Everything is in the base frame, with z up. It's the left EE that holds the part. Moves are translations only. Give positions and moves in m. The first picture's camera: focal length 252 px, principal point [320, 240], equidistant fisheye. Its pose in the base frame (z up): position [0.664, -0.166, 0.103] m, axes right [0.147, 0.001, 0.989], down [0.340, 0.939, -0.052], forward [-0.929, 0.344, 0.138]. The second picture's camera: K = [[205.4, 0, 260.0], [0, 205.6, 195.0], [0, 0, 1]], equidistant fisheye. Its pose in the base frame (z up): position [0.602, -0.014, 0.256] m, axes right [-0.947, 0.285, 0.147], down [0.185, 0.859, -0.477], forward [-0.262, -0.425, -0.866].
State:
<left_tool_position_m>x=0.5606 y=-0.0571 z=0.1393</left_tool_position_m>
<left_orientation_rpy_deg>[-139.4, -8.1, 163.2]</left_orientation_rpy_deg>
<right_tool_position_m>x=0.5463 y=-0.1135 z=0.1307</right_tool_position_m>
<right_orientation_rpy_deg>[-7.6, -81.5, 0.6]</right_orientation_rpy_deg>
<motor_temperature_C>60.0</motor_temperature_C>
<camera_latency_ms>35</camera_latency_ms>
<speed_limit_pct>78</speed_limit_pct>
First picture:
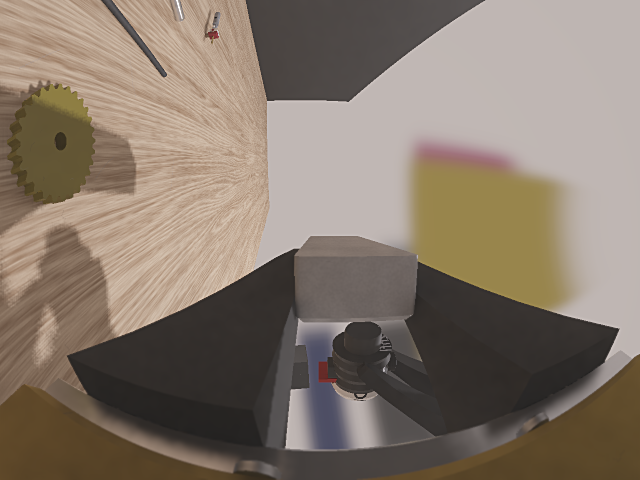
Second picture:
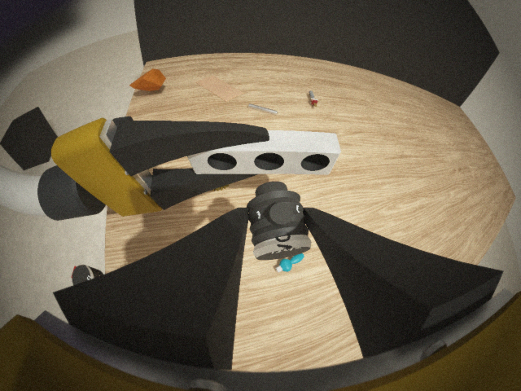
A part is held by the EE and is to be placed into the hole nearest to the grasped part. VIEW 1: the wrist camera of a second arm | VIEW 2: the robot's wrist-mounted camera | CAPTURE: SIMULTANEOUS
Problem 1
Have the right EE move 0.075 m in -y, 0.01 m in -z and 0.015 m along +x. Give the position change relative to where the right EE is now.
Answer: x=0.0150 y=-0.0750 z=-0.0100
